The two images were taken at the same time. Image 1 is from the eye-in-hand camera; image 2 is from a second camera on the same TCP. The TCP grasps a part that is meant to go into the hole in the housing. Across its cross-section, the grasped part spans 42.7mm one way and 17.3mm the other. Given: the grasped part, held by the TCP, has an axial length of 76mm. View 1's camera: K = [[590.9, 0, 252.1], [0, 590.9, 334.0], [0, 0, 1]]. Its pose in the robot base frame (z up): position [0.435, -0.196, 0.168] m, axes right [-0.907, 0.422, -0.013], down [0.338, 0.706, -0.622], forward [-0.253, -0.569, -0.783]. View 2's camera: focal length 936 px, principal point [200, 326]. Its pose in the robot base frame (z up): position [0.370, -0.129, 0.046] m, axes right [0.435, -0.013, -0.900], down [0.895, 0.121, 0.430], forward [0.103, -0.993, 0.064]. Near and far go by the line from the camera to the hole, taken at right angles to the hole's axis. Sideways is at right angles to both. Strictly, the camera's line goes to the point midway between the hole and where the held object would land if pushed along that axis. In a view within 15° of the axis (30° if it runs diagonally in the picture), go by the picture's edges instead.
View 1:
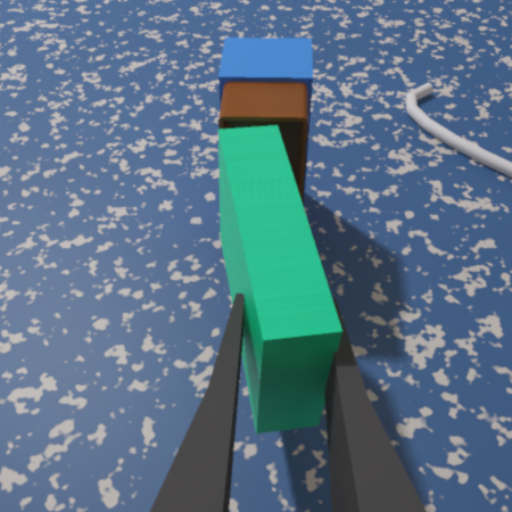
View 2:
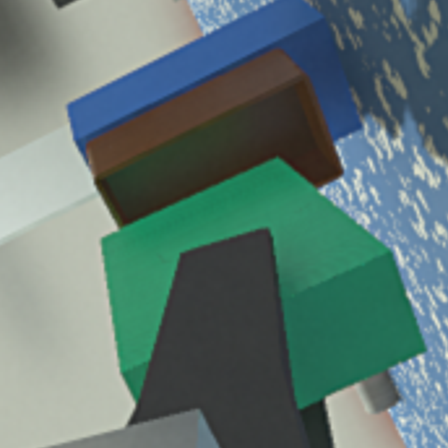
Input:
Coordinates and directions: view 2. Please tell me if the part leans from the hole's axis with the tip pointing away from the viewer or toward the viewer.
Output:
Away

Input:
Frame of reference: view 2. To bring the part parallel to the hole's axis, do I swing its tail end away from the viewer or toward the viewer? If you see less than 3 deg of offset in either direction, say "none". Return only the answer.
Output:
Away

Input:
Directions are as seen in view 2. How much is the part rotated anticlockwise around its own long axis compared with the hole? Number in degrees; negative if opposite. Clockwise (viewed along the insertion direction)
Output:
-2

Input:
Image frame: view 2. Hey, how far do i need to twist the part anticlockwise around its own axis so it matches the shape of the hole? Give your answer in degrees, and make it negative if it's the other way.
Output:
2

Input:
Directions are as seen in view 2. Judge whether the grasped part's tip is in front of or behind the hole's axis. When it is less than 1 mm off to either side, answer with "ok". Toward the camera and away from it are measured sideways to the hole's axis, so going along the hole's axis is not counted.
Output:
Behind

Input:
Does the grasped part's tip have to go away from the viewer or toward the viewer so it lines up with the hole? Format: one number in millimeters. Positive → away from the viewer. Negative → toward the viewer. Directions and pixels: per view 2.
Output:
-4.8
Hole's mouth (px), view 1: [263, 187]
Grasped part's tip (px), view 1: [246, 186]
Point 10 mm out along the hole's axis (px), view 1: [261, 206]
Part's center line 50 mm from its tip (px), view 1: [275, 307]
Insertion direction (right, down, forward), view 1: [0.05, -0.78, 0.62]
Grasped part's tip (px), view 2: [203, 232]
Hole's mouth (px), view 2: [221, 176]
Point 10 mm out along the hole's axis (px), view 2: [231, 194]
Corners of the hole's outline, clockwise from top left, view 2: [98, 180], [303, 79], [339, 173], [146, 266]
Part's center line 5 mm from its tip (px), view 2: [207, 238]
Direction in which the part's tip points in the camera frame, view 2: [-0.14, -0.34, 0.93]
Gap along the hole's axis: 11.2 mm
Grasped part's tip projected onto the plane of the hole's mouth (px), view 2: [194, 211]
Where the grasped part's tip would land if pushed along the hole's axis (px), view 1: [248, 165]

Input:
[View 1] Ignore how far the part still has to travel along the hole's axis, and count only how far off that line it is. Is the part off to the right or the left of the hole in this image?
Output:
The left

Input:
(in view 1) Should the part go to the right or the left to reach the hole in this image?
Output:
The right

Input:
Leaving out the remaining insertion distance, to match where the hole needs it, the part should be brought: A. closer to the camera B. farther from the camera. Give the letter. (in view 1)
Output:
B

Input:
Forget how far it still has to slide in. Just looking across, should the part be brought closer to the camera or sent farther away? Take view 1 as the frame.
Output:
farther away

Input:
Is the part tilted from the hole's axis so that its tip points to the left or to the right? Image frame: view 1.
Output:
Left

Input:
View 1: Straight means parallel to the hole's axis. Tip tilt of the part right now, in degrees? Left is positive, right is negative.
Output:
+12°

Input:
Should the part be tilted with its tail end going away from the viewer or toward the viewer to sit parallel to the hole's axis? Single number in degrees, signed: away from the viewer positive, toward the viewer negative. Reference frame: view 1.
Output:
-1
